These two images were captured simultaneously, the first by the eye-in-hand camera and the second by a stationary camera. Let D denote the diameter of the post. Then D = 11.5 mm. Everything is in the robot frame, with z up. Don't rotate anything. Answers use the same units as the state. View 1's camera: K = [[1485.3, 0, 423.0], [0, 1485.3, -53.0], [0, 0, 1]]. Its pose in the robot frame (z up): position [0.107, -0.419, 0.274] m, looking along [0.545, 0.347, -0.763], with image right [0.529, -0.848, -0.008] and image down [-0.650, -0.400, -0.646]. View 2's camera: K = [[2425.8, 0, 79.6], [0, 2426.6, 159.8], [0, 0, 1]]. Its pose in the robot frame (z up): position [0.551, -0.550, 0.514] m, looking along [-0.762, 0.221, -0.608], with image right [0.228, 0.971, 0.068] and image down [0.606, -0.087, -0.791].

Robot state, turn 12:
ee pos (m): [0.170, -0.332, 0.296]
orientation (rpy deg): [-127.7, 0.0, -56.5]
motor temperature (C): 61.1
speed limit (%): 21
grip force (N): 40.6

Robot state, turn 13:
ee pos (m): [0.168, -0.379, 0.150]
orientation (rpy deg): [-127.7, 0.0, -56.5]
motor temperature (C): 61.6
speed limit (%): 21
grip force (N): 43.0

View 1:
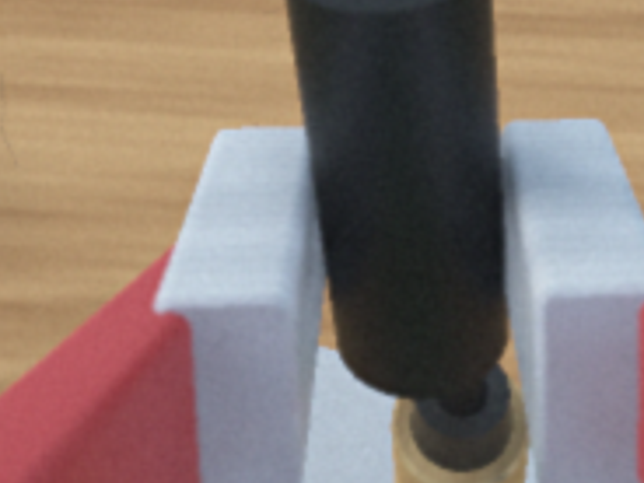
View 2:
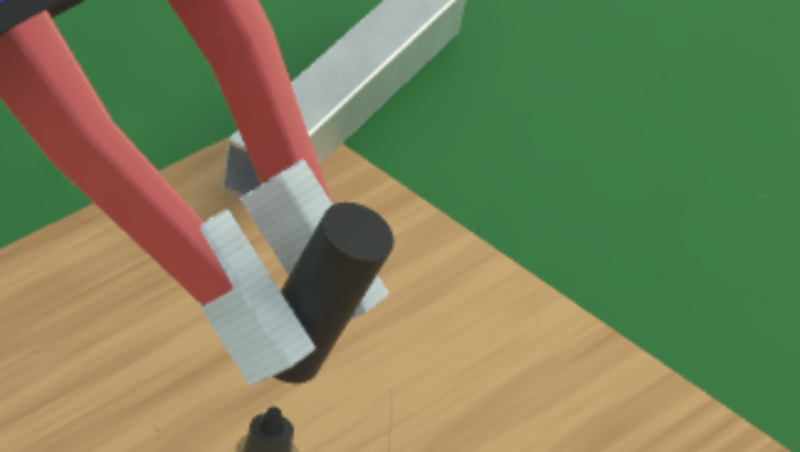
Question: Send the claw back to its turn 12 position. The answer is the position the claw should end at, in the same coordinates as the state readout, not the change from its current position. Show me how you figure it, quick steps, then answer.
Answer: Now at [0.168, -0.379, 0.150]
Move by [0.002, 0.047, 0.146]
x: 0.168 + 0.002 = 0.170
y: -0.379 + 0.047 = -0.332
z: 0.150 + 0.146 = 0.296
So: [0.170, -0.332, 0.296]
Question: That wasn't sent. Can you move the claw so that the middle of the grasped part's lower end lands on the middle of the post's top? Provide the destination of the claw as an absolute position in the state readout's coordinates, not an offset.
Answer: [0.172, -0.381, 0.136]
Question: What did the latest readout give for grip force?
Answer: 43.0 N
